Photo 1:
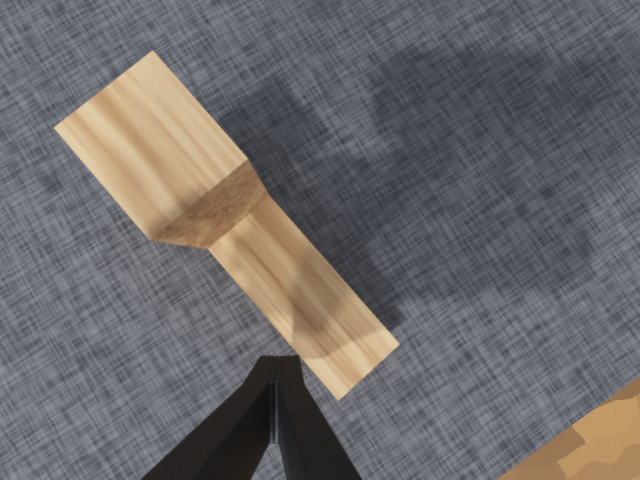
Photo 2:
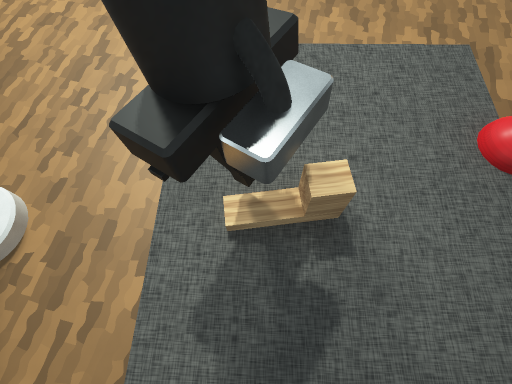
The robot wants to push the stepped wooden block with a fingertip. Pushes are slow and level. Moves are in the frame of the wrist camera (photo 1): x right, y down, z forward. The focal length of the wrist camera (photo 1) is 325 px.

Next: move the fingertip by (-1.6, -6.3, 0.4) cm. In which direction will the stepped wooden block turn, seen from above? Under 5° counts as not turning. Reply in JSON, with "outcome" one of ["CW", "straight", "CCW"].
{"outcome": "straight"}

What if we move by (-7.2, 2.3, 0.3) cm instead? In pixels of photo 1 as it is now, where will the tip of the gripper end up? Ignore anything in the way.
(67, 446)

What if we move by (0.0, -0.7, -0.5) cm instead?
(278, 365)

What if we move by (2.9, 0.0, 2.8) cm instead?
(359, 351)

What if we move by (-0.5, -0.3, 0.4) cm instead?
(266, 366)

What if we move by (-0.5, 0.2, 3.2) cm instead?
(278, 354)

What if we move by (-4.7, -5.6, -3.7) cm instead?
(40, 192)

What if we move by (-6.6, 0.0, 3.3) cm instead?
(136, 348)
